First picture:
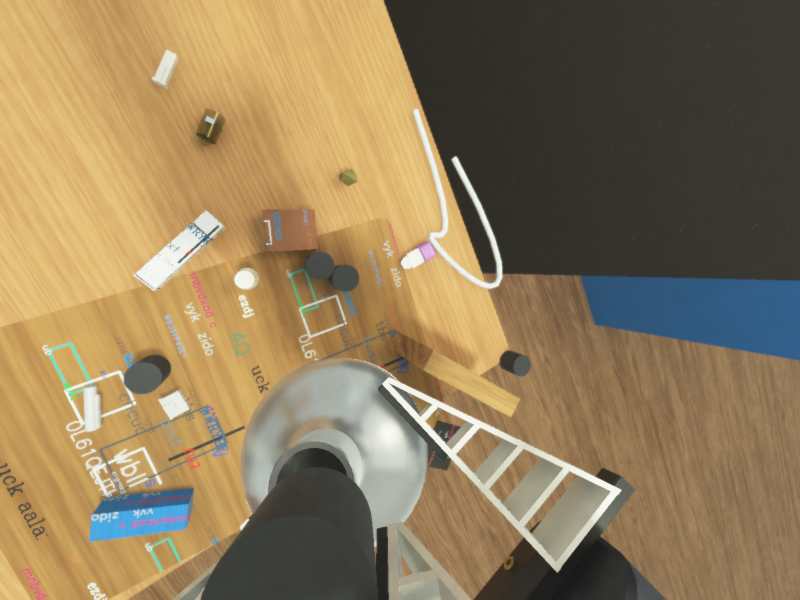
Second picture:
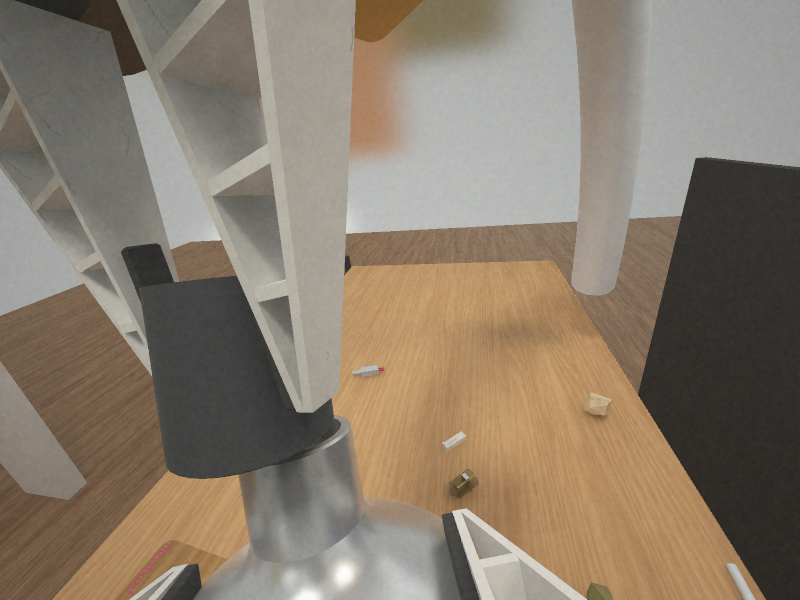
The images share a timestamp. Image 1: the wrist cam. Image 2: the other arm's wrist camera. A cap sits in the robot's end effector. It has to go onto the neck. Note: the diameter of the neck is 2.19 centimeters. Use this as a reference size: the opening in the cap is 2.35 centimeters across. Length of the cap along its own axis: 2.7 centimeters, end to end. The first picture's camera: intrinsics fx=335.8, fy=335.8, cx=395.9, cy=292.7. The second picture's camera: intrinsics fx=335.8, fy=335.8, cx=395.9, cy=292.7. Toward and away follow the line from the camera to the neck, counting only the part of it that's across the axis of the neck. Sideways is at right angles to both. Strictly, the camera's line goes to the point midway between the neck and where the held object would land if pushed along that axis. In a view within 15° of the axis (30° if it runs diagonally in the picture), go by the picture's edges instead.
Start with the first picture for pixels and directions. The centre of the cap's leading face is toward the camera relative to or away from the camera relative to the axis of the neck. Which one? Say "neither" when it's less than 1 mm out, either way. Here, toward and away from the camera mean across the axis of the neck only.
Away

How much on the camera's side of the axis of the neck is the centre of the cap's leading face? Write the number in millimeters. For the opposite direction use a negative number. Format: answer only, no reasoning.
-6

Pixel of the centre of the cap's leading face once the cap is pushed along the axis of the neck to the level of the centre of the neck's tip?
(317, 523)

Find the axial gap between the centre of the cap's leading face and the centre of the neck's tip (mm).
4

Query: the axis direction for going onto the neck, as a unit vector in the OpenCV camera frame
[-0.02, 0.22, 0.97]

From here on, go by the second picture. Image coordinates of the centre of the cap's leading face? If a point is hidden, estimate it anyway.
(257, 433)

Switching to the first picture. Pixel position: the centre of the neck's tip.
(312, 487)

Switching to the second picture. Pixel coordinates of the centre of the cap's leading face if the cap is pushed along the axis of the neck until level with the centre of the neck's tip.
(260, 455)

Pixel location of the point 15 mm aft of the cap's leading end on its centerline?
(245, 350)

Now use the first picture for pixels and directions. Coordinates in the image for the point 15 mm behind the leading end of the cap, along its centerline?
(303, 568)

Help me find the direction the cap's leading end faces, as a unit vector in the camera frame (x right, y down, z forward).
[-0.11, 0.22, 0.97]

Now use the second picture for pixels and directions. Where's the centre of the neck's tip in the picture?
(295, 435)

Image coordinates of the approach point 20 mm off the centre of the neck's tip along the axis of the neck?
(278, 335)

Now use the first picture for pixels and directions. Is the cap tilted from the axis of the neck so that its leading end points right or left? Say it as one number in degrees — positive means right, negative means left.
-4

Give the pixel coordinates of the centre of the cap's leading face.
(313, 530)

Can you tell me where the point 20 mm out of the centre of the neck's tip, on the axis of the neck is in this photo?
(288, 523)
